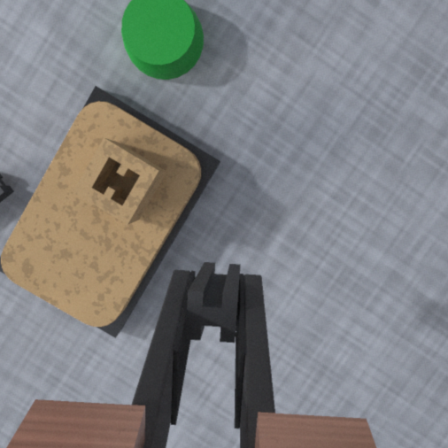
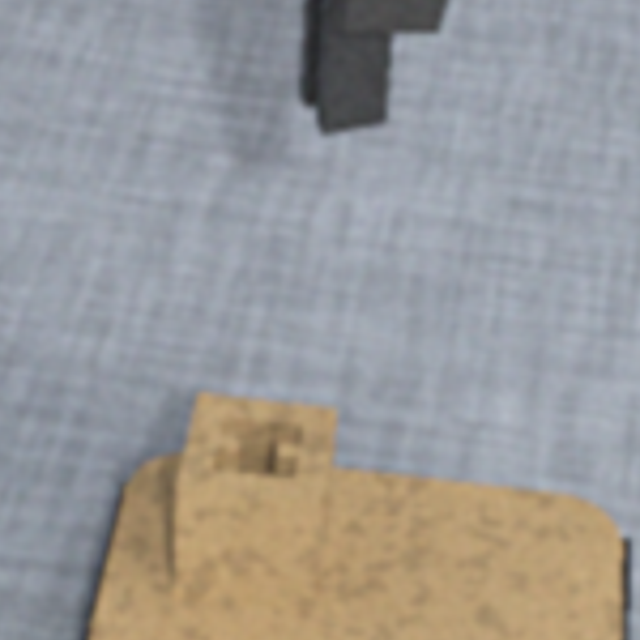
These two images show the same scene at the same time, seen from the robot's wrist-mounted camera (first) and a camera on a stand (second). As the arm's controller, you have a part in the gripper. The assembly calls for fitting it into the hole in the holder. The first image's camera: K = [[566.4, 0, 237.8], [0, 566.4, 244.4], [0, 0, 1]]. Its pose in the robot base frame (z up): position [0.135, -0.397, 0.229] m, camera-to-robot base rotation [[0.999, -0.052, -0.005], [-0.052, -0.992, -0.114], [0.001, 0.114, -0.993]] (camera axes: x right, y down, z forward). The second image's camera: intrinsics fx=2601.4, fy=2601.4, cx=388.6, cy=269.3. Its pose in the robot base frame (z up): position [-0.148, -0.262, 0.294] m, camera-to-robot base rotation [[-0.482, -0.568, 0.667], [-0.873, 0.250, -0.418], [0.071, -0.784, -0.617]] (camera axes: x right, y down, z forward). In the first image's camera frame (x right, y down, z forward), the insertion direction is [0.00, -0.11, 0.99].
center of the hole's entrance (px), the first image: (115, 181)
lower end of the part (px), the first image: (221, 281)
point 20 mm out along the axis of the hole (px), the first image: (101, 181)
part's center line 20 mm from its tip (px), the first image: (217, 294)
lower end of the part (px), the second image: (342, 110)
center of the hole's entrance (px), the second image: (258, 447)
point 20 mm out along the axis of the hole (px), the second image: (264, 340)
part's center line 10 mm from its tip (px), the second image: (346, 55)
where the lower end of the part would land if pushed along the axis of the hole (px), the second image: (331, 262)
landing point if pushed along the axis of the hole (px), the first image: (223, 265)
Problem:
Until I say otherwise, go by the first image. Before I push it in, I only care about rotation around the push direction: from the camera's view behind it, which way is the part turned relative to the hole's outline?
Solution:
Counterclockwise
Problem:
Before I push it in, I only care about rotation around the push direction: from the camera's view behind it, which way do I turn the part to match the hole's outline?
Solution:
Clockwise
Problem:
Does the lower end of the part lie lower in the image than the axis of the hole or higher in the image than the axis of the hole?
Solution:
lower
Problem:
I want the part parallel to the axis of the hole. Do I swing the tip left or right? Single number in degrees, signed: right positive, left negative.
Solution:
-1
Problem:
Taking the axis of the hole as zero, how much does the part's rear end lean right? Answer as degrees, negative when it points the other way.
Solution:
-1
